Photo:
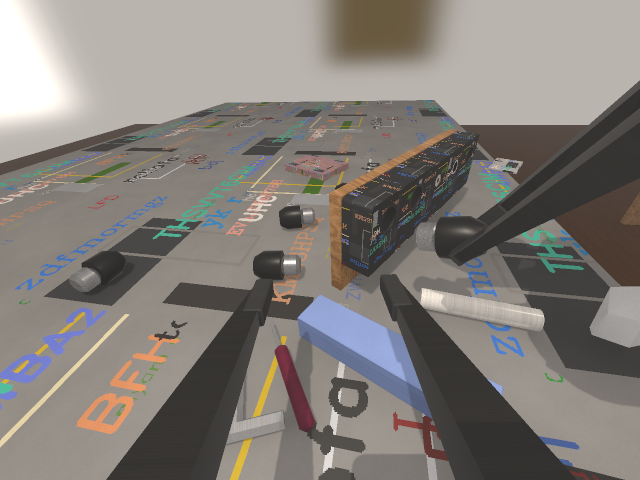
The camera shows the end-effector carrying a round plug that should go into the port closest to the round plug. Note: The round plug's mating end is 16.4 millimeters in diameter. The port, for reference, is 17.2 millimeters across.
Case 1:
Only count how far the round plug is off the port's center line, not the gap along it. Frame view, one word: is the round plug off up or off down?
down
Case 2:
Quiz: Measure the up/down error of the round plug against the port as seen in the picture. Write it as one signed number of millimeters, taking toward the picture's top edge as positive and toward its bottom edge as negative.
-4 mm
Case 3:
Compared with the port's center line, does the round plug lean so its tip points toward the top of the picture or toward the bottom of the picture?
Down
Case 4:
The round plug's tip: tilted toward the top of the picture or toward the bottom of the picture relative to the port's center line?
Down
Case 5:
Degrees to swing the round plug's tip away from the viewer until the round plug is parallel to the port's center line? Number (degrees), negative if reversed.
-8.3
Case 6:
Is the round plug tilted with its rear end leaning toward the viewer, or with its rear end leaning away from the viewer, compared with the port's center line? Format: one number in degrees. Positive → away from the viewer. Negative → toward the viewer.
-8.3
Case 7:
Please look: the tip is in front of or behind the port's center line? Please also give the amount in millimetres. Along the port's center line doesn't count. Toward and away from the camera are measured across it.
In front, 1 mm
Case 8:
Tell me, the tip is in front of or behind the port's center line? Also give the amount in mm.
In front, 1 mm
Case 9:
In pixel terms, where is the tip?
(417, 236)
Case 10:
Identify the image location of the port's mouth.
(389, 219)
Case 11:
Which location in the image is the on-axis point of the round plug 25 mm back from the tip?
(463, 238)
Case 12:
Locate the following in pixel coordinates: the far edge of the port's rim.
(393, 221)
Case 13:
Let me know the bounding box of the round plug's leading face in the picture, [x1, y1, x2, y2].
[413, 226, 421, 246]
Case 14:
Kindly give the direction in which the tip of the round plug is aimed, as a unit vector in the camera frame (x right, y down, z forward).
[-0.73, -0.04, 0.68]
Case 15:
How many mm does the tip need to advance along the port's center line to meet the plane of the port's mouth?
21 mm
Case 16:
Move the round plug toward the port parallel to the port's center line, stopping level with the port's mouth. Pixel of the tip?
(386, 225)
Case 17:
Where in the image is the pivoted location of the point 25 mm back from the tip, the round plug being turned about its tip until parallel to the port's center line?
(462, 252)
